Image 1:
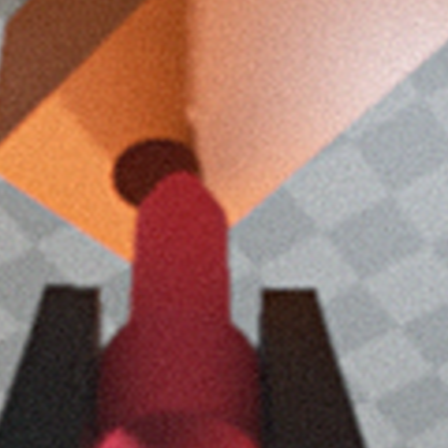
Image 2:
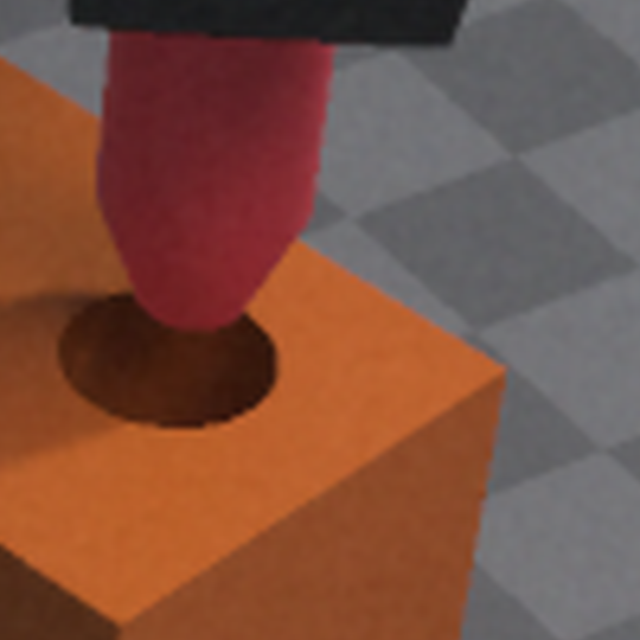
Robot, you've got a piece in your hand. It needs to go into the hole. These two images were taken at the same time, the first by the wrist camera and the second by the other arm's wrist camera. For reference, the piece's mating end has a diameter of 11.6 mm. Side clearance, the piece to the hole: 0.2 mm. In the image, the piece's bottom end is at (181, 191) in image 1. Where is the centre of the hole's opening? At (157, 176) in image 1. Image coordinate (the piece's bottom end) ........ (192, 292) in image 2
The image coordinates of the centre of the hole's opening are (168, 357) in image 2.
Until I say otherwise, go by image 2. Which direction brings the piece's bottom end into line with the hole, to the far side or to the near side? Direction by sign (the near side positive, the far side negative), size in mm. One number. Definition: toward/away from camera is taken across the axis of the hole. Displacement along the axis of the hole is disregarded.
3
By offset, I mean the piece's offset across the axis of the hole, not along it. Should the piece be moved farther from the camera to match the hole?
No
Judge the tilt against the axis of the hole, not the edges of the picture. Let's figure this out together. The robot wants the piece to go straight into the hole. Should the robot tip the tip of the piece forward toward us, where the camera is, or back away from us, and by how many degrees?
Forward toward us, 3 degrees.
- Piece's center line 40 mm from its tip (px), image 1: (178, 426)
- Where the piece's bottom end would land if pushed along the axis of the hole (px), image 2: (188, 322)
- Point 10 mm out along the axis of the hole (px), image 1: (159, 224)
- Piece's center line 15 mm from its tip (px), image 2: (218, 67)
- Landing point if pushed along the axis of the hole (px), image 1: (181, 182)
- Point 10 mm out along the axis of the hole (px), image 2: (187, 204)
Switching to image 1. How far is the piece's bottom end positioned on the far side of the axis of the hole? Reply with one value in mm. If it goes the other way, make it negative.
1
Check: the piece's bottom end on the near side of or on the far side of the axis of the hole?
Far side
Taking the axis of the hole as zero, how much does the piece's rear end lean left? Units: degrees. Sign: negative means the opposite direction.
3
